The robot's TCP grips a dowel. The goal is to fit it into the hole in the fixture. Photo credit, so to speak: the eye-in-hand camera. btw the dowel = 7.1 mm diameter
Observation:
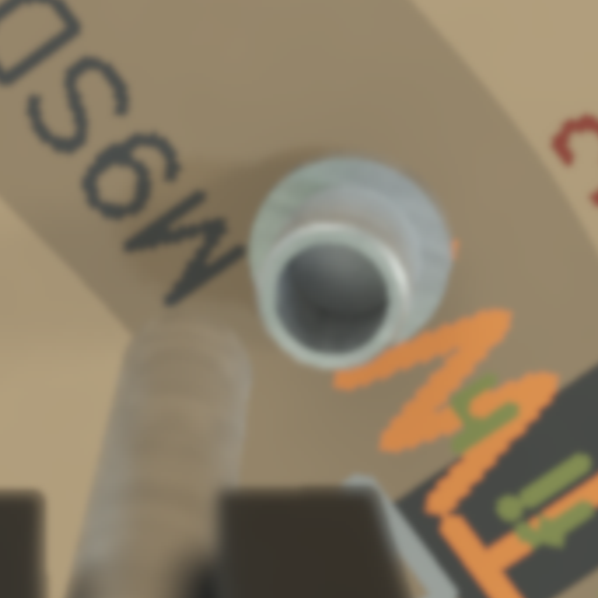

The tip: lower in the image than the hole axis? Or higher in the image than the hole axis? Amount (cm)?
0.6 cm higher
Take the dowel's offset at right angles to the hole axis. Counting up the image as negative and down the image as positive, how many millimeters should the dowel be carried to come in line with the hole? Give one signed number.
+6 mm
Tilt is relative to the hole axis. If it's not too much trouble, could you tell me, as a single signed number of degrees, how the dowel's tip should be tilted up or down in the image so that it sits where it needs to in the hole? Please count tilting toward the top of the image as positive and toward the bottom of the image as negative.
-5°
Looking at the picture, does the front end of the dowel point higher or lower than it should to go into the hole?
higher
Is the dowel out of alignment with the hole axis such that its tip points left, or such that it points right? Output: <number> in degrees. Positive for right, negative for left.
-5
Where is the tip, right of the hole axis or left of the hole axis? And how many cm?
0.4 cm left
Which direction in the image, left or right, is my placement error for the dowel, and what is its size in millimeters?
Left, 4 mm
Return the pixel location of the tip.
[185, 372]
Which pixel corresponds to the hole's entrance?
[331, 298]
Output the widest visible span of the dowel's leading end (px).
129
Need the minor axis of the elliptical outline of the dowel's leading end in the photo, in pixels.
120
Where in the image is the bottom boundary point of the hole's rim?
[330, 355]
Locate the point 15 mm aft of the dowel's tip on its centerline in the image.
[166, 476]
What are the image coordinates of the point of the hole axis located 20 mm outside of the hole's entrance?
[297, 378]
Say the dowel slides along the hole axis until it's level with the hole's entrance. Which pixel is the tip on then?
[275, 211]
